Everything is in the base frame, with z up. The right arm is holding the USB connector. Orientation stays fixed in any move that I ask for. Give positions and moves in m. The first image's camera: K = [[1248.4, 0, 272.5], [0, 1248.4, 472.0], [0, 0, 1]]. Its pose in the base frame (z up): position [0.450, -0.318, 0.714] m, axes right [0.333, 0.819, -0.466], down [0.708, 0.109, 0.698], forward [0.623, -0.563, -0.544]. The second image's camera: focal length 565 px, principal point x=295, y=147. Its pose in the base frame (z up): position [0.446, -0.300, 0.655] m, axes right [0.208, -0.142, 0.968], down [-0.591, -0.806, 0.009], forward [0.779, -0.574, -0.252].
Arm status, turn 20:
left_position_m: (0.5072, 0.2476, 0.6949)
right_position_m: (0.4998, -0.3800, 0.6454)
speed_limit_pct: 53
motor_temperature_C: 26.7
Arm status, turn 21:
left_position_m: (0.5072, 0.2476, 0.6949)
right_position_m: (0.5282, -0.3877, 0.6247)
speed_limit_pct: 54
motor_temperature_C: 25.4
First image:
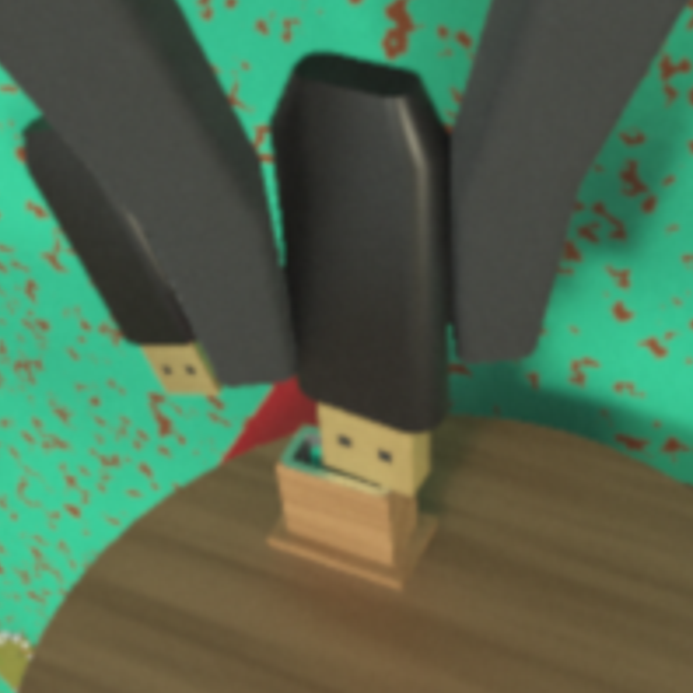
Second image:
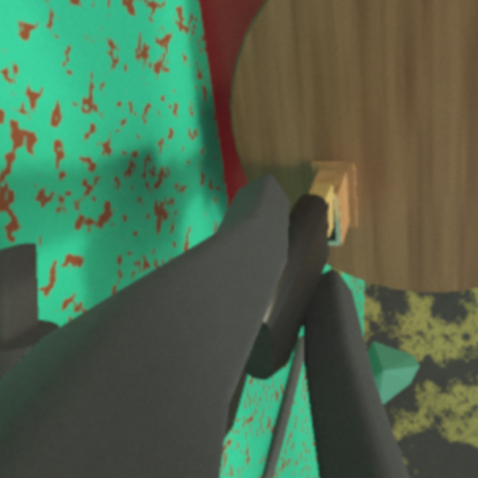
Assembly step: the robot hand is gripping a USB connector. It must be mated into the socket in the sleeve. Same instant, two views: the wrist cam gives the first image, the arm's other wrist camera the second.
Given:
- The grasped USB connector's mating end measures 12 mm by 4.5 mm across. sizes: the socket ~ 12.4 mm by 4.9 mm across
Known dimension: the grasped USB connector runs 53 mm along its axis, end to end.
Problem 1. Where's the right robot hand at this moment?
(0.5282, -0.3877, 0.6247)
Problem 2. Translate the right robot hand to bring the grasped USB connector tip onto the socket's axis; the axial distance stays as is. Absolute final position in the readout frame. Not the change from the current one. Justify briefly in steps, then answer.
Now at (0.5282, -0.3877, 0.6247)
Move by (-0.0010, -0.0041, 0.0000)
x: 0.5282 - 0.0010 = 0.5272
y: -0.3877 - 0.0041 = -0.3918
z: 0.6247 + 0.0000 = 0.6247
=> (0.5272, -0.3918, 0.6247)
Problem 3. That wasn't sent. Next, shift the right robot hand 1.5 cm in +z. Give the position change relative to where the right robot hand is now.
(0.0000, 0.0000, 0.0150)
